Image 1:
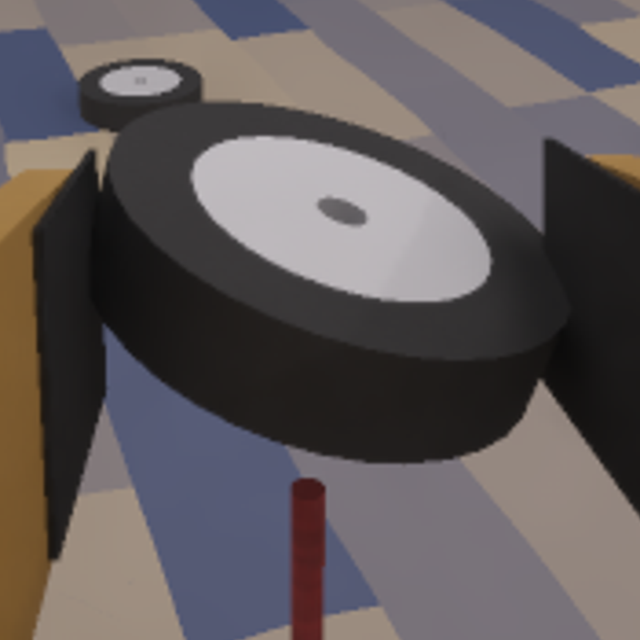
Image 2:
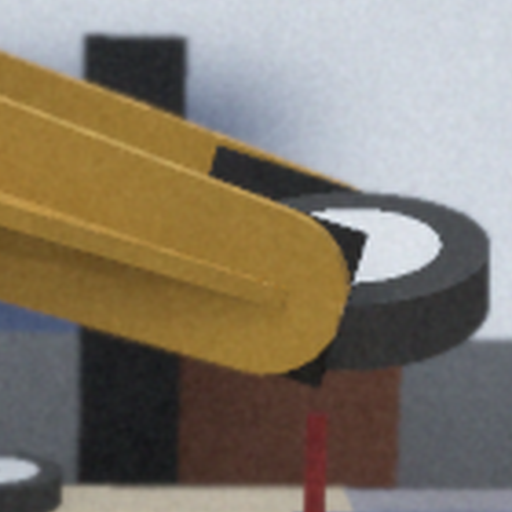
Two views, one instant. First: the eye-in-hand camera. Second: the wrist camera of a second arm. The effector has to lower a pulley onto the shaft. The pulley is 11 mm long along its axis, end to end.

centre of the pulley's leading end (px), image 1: (307, 310)
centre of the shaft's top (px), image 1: (307, 489)
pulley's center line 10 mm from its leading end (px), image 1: (338, 221)
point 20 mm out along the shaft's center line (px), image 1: (308, 313)
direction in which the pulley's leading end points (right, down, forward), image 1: [-0.27, 0.88, 0.40]
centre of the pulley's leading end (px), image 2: (348, 308)
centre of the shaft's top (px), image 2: (317, 413)
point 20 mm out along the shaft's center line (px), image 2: (321, 290)
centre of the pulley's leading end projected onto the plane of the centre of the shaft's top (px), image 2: (344, 416)
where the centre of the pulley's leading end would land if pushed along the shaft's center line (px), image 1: (307, 459)
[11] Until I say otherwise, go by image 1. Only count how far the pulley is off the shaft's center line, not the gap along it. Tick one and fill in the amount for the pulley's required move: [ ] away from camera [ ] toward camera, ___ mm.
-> Toward camera, 4.4 mm
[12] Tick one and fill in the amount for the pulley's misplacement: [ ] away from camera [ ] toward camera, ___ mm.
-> Away from camera, 4.4 mm
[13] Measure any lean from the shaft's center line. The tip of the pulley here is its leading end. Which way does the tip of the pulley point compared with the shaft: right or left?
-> Left
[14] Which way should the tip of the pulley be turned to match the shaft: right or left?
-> Right
